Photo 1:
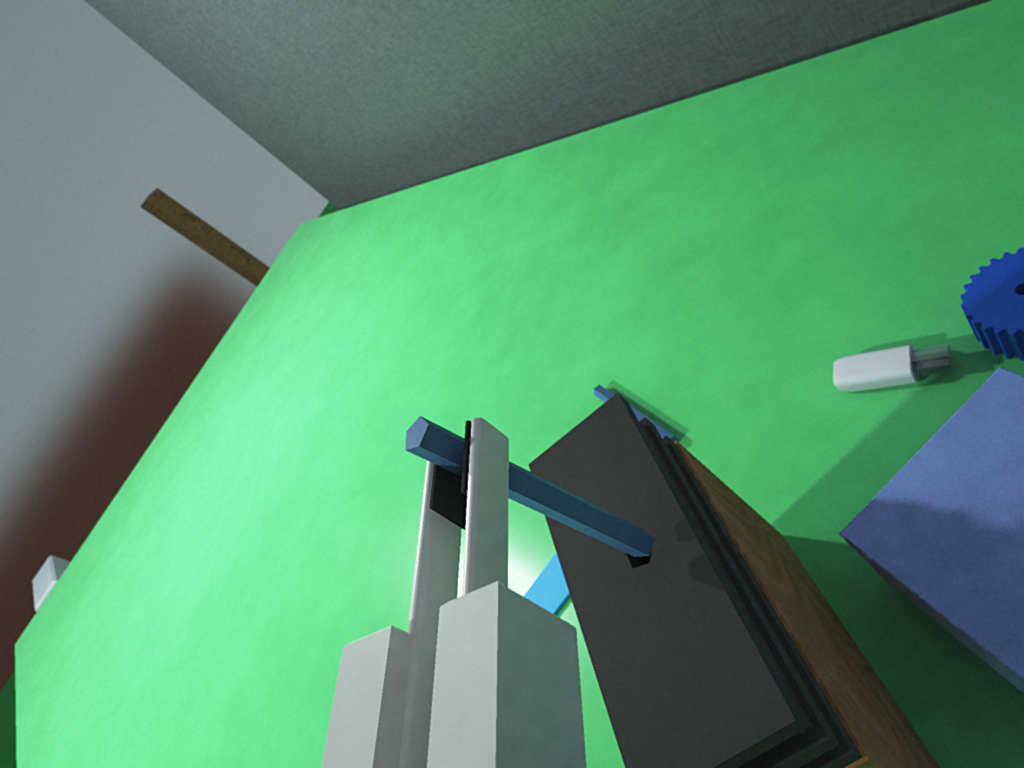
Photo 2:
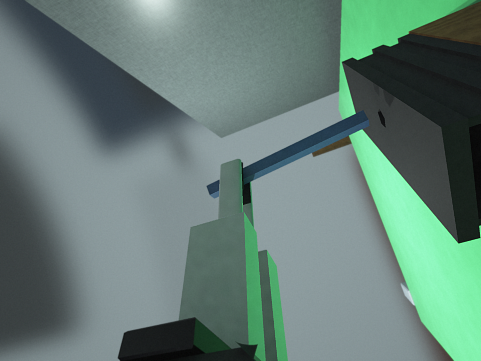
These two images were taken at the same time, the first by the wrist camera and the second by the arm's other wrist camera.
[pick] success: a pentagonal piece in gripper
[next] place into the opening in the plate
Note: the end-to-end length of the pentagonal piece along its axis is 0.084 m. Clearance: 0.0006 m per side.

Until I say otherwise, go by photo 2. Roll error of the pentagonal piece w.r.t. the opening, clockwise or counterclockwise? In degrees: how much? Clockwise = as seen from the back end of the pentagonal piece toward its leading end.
14 deg clockwise
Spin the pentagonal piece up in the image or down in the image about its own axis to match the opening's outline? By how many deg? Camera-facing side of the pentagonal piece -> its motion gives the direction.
14 deg up
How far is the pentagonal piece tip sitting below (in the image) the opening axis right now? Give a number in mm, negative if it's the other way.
-3.0
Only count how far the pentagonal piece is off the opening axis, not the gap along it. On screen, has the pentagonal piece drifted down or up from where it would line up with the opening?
Up
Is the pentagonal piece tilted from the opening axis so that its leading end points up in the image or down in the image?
Up
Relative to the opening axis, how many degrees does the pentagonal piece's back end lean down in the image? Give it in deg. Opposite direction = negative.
6
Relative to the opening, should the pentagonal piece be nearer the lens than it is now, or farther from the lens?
Farther
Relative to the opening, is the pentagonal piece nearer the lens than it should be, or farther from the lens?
Nearer
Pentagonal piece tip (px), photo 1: [642, 544]
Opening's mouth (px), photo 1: [639, 553]
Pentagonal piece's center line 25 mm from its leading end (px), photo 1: [587, 517]
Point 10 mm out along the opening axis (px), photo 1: [621, 540]
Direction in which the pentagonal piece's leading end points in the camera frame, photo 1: [0.71, 0.43, 0.56]
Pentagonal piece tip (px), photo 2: [365, 117]
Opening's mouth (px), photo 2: [381, 118]
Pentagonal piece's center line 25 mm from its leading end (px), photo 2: [315, 141]
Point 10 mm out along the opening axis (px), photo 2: [360, 125]
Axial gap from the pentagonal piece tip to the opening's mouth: 7.7 mm
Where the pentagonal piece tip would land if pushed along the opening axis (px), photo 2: [382, 111]
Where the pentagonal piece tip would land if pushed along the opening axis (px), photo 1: [656, 553]
